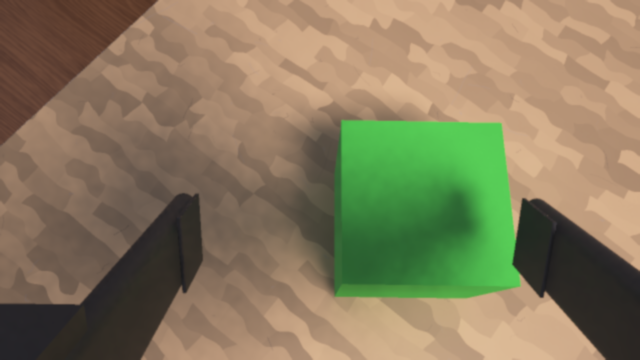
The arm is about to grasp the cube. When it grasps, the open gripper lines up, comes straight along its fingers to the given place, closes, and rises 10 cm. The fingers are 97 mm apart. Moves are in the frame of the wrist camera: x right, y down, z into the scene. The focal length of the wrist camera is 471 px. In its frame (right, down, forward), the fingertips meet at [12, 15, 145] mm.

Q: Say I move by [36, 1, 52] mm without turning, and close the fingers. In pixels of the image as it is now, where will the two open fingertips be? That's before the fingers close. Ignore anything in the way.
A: [319, 217] and [550, 220]

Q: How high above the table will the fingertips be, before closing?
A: 43 mm

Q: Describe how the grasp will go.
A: It's held firmly, and lifts cleanly.

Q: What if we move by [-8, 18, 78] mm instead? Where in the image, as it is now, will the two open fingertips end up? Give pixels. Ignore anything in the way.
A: [226, 249] and [432, 251]

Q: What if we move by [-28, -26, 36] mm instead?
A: [151, 149] and [403, 153]
